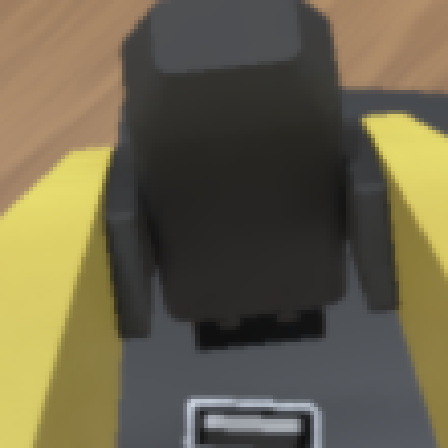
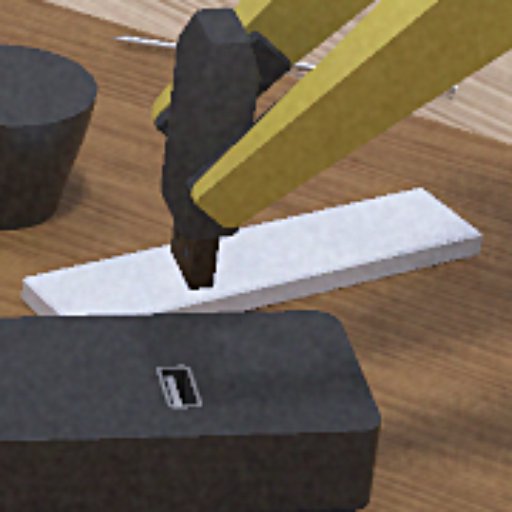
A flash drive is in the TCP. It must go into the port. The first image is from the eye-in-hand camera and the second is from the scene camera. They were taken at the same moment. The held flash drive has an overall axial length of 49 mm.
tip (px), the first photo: (259, 324)
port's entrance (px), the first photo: (252, 429)
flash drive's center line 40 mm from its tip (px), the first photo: (232, 95)
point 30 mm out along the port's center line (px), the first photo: (274, 300)
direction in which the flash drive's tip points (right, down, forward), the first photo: [0.10, 0.54, 0.84]
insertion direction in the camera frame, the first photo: [-0.02, 0.54, 0.84]
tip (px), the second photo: (191, 269)
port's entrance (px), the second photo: (179, 386)
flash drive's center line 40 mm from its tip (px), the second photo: (216, 73)
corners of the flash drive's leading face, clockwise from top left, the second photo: (169, 250), (193, 247), (213, 288), (188, 291)
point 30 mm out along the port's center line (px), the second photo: (193, 239)
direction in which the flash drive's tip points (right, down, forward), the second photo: [-0.08, 0.76, 0.65]
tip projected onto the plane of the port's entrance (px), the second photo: (179, 389)
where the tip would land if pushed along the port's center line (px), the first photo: (243, 428)
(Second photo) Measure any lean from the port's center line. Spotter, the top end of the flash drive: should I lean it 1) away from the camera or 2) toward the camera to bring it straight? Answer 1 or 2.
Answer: 1
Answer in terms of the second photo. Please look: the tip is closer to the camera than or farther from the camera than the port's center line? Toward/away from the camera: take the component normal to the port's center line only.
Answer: closer
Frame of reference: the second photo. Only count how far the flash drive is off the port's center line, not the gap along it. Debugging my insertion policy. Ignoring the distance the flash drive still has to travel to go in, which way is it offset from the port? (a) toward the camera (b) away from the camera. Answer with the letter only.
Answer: a
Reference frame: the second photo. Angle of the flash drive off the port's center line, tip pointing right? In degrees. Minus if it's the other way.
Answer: -1
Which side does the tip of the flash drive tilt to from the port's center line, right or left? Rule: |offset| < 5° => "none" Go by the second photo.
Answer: none
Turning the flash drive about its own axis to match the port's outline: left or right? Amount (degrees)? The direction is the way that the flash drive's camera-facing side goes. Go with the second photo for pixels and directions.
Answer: left, 7°
